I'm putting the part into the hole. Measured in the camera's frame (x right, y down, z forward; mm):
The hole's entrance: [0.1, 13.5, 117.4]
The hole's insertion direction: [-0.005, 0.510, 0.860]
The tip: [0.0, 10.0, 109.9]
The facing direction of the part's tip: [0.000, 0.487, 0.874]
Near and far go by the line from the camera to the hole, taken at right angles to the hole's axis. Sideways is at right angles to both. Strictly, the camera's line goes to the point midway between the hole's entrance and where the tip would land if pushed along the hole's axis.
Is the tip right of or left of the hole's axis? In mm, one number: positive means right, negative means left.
-0.1
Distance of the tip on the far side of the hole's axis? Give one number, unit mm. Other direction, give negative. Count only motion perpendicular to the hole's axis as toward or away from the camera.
-0.8
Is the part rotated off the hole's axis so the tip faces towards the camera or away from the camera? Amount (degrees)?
Away, 2°
